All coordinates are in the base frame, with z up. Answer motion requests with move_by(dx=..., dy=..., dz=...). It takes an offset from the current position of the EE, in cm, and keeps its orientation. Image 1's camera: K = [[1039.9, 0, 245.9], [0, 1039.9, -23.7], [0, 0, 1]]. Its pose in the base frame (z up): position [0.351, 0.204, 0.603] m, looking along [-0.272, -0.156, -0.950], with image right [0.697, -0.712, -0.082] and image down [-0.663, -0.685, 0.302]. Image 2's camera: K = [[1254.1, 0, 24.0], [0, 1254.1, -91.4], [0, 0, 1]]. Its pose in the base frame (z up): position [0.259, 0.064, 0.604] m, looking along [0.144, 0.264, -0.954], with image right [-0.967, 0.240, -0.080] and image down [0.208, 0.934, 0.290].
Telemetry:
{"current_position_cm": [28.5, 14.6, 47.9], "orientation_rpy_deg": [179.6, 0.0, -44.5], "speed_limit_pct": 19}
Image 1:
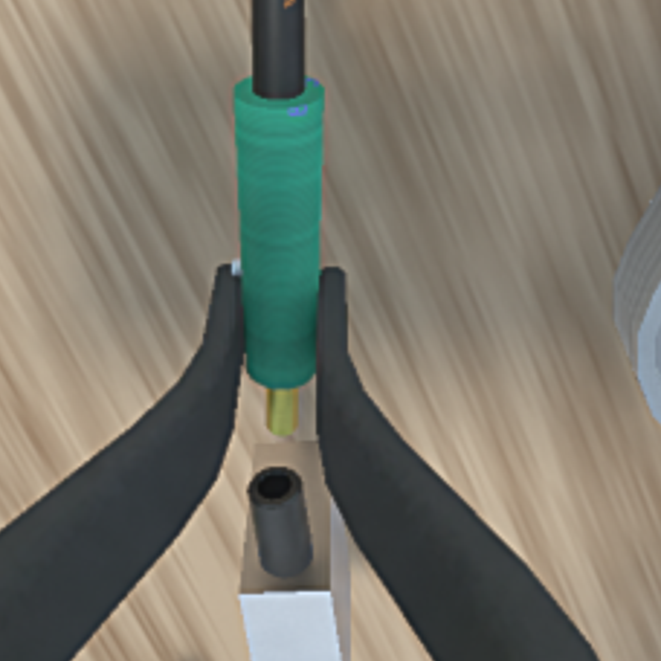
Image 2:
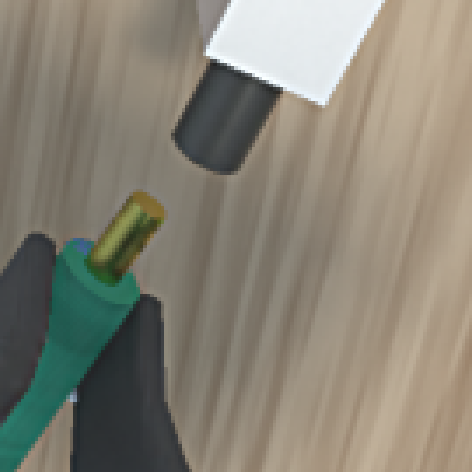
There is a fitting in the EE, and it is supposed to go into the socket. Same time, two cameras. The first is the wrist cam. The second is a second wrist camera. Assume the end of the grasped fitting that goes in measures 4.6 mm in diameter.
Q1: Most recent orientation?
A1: [179.6, 0.0, -44.5]
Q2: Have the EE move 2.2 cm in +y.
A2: move_by(dx=0.0, dy=2.2, dz=0.0)
